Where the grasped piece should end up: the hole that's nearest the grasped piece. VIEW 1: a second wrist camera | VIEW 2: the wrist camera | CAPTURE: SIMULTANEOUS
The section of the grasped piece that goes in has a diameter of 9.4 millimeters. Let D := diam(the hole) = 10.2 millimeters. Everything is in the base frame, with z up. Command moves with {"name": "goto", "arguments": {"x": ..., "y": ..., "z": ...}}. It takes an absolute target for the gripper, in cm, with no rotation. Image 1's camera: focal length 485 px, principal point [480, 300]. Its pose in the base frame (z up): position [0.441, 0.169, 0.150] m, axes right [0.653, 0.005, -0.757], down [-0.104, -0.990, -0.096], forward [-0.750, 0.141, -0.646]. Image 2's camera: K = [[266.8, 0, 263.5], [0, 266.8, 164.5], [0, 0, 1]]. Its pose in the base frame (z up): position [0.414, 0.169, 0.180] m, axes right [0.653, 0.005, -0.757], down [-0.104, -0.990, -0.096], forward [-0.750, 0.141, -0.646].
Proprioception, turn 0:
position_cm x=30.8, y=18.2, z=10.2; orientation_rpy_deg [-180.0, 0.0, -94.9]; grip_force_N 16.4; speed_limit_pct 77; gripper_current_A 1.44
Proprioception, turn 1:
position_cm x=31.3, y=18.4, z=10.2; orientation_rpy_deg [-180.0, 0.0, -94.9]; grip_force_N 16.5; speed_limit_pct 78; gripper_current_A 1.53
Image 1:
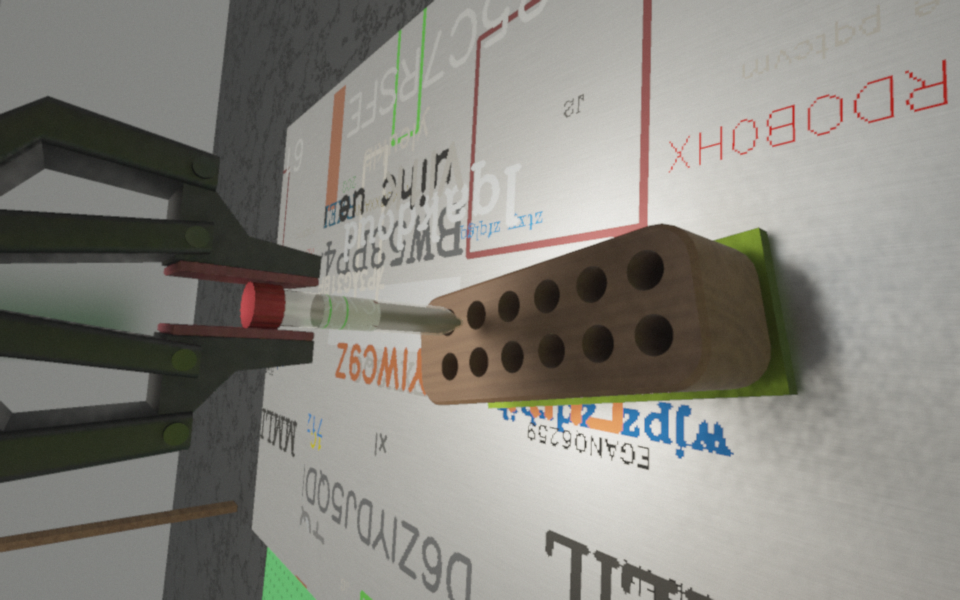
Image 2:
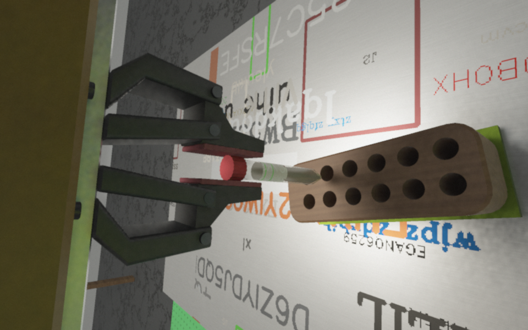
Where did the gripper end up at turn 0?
x=30.8, y=18.2, z=10.2
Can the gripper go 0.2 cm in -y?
{"name": "goto", "arguments": {"x": 31.3, "y": 18.2, "z": 10.2}}
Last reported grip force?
16.5 N
